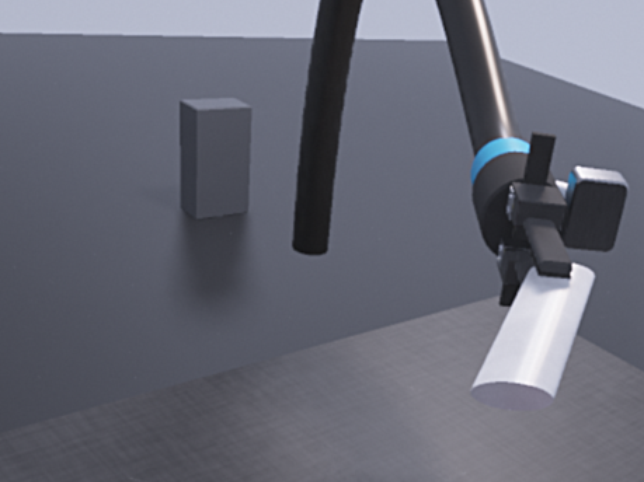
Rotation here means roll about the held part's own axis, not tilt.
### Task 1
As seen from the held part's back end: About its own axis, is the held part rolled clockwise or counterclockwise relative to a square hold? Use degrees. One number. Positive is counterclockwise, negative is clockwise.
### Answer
-12

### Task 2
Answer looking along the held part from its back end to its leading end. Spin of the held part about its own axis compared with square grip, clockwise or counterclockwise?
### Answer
clockwise

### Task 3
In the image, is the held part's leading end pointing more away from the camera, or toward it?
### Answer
toward

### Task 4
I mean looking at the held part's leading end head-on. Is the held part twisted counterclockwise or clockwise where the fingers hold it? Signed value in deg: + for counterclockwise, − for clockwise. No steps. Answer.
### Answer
12
